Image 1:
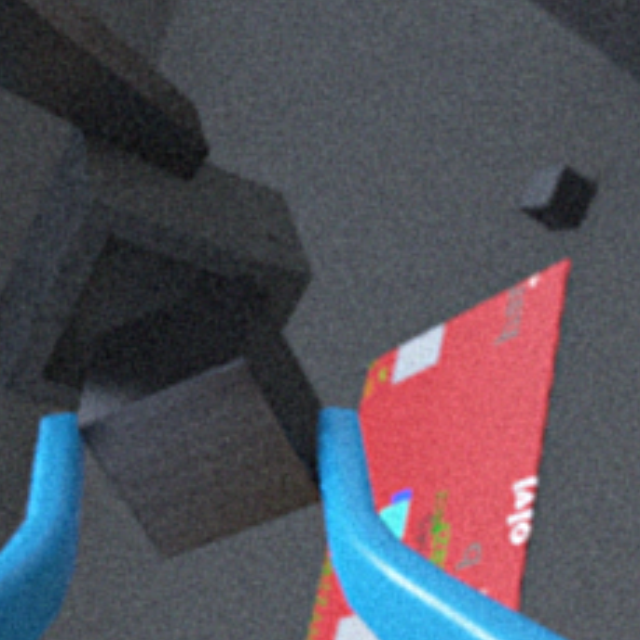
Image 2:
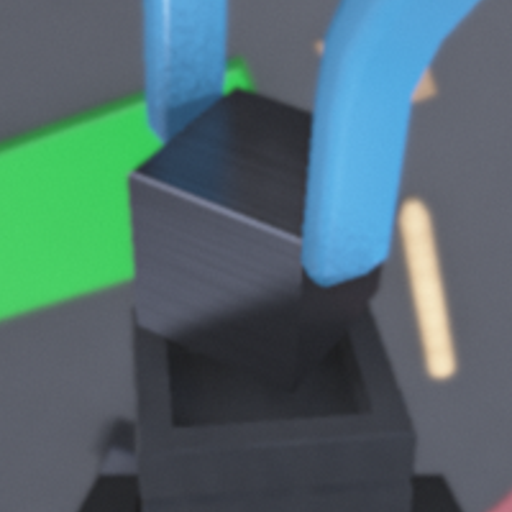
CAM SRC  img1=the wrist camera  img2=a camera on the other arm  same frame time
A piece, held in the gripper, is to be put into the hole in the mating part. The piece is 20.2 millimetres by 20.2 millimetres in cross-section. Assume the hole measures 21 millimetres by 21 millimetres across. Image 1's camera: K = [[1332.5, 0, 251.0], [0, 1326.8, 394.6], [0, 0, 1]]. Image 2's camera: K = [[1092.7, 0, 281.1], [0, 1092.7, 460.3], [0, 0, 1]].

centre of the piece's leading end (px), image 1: x=210, y=369
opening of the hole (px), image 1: x=155, y=335
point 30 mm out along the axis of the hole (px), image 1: x=181, y=493
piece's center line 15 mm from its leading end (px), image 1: x=205, y=438
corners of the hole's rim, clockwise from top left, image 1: x=109, y=233, x=272, y=293, x=196, y=426, x=39, y=377
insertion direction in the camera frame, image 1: [-0.15, -0.57, 0.81]
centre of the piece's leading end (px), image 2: x=260, y=309
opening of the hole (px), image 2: x=263, y=363
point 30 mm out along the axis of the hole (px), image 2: x=260, y=96
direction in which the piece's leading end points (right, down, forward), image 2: [-0.04, 0.66, 0.75]
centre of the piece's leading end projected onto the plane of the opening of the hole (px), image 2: x=260, y=327
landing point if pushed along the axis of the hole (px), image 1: x=208, y=357
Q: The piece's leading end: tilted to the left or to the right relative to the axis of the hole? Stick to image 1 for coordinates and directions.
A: right
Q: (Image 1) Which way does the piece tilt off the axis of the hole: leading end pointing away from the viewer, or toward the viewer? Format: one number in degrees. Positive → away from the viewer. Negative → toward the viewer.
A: +5
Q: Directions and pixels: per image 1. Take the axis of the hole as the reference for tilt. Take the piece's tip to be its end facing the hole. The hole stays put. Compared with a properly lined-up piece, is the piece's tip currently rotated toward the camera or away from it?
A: The tip is rotated 5° away from the camera.
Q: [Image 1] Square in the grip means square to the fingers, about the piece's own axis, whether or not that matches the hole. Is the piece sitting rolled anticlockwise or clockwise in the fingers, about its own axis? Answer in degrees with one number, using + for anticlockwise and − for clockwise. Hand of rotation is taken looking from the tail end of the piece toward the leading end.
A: +26
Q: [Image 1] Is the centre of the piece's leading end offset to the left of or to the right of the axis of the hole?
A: right
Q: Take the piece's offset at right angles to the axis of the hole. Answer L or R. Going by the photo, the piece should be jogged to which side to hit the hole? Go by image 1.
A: L
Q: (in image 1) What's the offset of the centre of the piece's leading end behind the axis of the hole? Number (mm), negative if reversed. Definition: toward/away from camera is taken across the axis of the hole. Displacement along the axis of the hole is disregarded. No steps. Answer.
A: +4.6
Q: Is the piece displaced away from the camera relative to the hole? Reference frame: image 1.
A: Yes
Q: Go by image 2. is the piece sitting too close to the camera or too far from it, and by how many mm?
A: too far from the camera, 7.4 mm
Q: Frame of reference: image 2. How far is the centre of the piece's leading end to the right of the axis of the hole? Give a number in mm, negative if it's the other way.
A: -0.2
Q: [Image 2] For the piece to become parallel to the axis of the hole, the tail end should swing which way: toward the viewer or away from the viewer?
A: away
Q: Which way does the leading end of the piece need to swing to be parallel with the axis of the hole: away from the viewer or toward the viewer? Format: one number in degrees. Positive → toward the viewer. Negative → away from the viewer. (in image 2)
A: +10
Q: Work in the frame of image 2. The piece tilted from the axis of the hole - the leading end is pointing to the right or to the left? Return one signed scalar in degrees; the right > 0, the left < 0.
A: -2
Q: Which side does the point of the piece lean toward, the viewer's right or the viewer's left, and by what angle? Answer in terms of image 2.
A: The viewer's left, 2°
